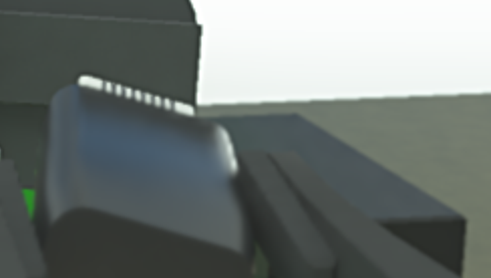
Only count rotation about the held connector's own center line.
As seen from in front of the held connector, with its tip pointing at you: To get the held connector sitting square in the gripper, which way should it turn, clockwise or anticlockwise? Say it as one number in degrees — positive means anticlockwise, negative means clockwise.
-17

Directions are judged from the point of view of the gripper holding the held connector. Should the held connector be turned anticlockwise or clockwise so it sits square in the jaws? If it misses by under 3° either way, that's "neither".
anticlockwise

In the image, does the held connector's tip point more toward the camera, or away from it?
away

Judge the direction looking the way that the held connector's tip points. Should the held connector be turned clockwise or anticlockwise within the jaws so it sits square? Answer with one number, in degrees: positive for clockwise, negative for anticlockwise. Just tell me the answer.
-17

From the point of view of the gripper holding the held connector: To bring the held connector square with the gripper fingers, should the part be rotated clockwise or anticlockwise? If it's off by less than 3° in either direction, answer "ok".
anticlockwise
